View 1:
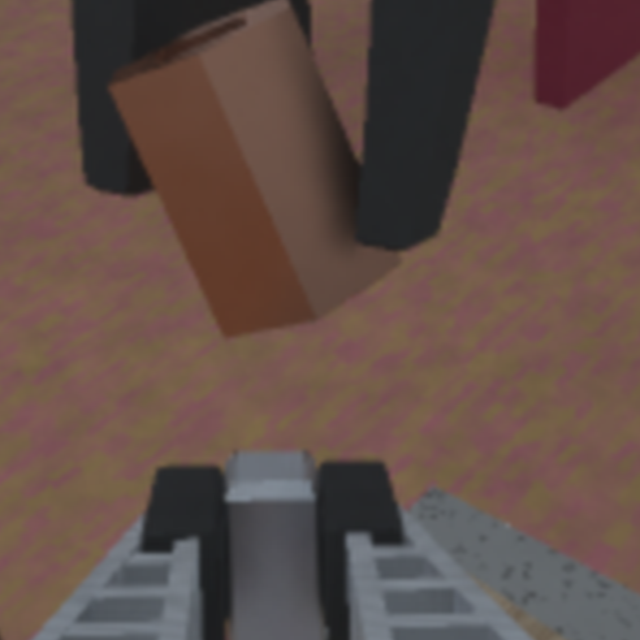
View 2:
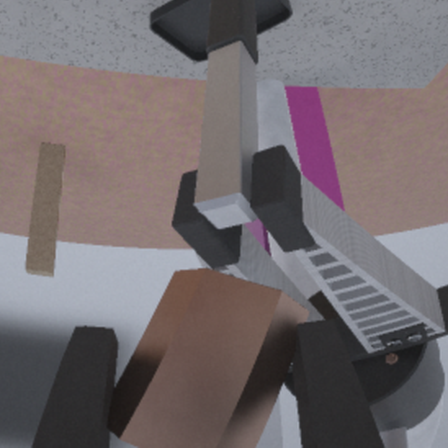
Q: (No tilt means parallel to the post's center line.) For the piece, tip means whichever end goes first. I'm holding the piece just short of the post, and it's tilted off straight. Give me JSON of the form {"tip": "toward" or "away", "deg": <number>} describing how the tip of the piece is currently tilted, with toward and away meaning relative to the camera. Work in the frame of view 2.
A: {"tip": "toward", "deg": 12}
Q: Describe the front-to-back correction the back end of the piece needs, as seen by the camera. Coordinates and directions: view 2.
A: Leaning toward the camera
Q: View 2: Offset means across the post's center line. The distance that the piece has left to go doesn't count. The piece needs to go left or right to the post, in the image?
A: Left
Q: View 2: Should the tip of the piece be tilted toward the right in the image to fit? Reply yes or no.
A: no
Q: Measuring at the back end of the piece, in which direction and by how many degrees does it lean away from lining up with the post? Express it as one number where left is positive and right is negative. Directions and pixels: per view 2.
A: +18°
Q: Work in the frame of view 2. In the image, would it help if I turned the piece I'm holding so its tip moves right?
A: No
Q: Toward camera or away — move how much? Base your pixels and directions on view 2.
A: 6.4 mm away from the camera.
